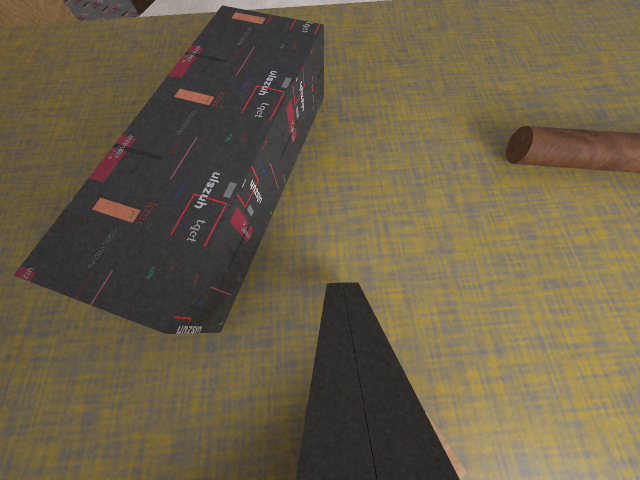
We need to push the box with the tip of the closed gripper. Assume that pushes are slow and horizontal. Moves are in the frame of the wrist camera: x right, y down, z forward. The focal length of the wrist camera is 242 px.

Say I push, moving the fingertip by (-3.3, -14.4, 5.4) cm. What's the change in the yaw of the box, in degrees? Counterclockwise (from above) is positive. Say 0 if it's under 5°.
16

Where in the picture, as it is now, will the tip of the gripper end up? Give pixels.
(291, 78)

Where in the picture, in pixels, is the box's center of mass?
(221, 156)
